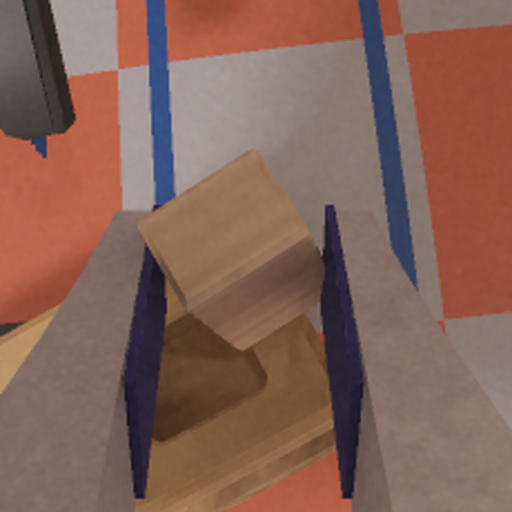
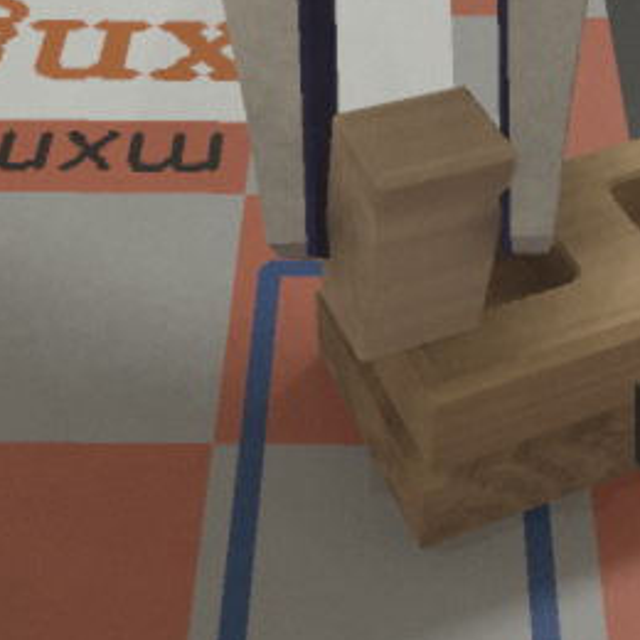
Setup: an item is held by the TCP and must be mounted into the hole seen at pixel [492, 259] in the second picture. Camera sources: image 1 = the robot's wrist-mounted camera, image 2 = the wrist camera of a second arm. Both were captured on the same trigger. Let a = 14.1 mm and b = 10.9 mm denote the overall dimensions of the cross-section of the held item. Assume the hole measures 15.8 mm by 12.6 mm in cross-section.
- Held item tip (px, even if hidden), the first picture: (268, 285)
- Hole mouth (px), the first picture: (188, 369)
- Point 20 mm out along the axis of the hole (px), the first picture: (153, 339)
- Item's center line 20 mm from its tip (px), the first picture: (229, 239)
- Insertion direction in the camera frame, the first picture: [0.12, 0.26, 0.96]
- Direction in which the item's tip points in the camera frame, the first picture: [0.22, 0.26, 0.94]
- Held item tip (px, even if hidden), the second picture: (398, 312)
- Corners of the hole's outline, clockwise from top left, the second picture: (405, 242), (529, 206), (581, 276), (452, 317)
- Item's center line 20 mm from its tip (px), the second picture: (420, 168)
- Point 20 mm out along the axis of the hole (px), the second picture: (506, 114)
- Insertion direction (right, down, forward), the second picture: [-0.01, 0.62, 0.78]
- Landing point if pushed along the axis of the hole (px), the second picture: (398, 318)
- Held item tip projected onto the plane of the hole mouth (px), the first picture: (269, 286)

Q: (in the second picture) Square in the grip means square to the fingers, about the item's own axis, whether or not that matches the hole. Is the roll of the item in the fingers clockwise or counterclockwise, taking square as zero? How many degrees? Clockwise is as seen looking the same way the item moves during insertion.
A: Counterclockwise, 30.3°

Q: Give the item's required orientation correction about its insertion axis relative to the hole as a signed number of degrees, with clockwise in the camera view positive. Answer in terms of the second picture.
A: 2.3°

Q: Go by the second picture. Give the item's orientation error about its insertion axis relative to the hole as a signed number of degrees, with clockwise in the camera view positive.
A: -2.3°

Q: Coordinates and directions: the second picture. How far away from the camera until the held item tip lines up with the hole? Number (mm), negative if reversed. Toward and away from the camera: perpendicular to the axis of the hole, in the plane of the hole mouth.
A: +9.7

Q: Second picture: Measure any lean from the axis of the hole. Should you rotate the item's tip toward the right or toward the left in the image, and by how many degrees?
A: Toward the right, 5.4°

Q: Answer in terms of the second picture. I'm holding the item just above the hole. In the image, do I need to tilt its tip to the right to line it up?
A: Yes

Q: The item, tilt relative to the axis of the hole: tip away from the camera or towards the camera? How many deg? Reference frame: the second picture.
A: Away, 0.4°

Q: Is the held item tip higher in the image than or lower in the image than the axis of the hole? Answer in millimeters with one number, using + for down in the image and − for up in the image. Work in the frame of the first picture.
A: -9.9

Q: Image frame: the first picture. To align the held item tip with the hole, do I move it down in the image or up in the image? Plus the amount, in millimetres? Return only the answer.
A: Down, 9.9 mm
